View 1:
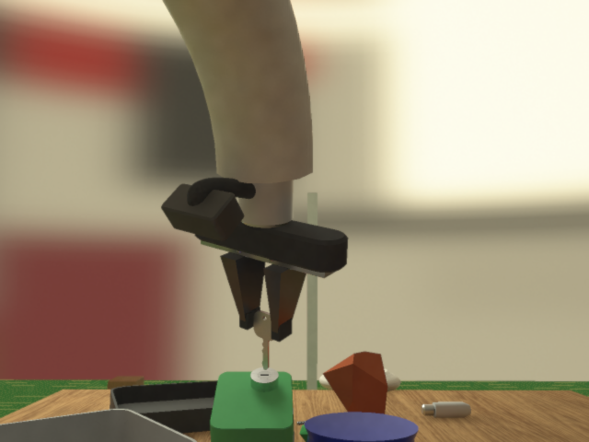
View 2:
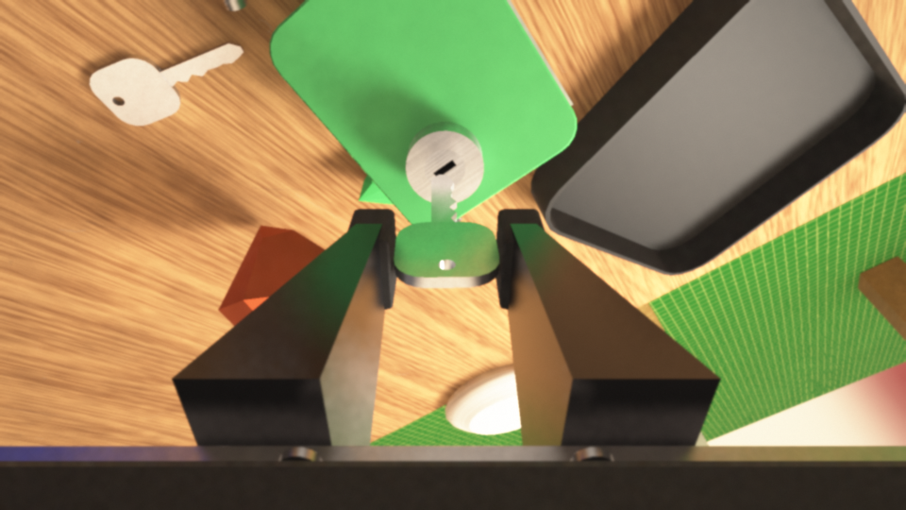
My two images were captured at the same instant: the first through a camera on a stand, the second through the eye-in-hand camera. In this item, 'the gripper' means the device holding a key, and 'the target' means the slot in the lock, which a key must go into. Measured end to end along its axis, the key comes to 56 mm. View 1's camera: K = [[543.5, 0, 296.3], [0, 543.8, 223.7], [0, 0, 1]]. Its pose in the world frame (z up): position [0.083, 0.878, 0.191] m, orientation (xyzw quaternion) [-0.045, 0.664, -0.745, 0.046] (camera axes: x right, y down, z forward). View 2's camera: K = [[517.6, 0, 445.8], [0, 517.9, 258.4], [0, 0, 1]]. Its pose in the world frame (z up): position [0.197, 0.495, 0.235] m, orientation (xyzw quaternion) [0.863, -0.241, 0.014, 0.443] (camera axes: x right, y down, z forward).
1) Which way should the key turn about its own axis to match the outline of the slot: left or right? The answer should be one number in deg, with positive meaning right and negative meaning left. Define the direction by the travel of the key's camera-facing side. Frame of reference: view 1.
36

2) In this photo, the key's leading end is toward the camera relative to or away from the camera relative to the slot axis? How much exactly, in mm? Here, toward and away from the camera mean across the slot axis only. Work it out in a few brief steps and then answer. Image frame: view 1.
View 1: tip at (265, 369), slot at (264, 374)
View 2: tip at (443, 177), slot at (444, 169)
Let g be the gap along the axis, d the offset away from view 1's camera, and s the offset to the right in view 1
s ≈ 0.7 mm
In view 1 it looks 4.7 mm out along the axis: 0.84 g + 0.54 d = 4.7
In view 2 it looks -0.5 mm across the axis (right is positive): 0.62 d - 0.78 s = -0.5
Solving: g = 5.5 mm, d = 0.1 mm
=> away, 0.1 mm

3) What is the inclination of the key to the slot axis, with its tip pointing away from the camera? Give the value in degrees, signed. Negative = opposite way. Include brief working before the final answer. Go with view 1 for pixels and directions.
Tip at (265, 369)
50 mm back along its center line: (265, 318)
If it were straight, that would be at (265, 319)
The difference has a component of 1.1 px away from the camera
At about 0.53 px/mm, that's 1.1 / 0.53 = 2.1 mm
Its tail end leans asin(2.1 / 50) = 2° that way, so its tip points toward the camera
=> -2

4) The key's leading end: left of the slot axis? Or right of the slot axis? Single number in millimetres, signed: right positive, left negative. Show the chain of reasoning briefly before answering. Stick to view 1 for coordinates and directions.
Tip at (265, 369), slot at (264, 374)
Gap along the axis ≈ 5.6 mm
Pushed straight in, it lands at (265, 374)
Its miss has a component of 0.8 px right
Scale that way ≈ 1.11 px/mm
Offset = 0.8 / 1.11 = 0.7 mm
=> 0.7
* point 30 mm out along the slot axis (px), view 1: (264, 345)
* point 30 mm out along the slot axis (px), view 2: (444, 210)
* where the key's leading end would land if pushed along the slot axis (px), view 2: (443, 170)
